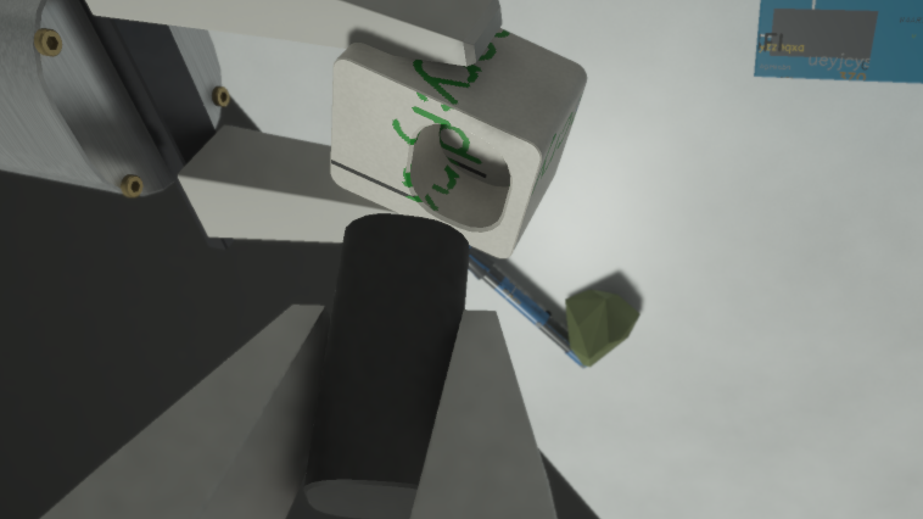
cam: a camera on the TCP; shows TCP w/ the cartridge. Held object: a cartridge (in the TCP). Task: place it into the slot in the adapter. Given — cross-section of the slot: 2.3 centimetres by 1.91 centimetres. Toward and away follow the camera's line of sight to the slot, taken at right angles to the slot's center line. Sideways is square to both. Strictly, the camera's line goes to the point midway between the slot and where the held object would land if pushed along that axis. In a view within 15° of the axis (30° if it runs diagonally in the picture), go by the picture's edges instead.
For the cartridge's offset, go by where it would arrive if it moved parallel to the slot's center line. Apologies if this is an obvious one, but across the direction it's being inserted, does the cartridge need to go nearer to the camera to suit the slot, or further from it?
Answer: further
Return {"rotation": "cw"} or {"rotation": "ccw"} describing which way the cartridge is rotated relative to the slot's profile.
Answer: {"rotation": "ccw"}
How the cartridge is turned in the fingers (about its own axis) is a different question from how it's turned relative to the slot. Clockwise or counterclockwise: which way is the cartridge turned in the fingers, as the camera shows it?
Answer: clockwise
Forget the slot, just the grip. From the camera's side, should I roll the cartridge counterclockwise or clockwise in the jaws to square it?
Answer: counterclockwise
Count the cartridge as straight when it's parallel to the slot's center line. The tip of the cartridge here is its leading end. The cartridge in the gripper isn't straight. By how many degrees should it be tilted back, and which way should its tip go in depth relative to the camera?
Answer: 4.9°, tip away from the camera
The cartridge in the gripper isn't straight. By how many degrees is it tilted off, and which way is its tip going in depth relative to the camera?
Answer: 4.9°, tip toward the camera
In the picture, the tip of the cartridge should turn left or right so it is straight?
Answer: right
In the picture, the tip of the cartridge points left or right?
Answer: left
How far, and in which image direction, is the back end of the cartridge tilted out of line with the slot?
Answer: 22.6° to the right
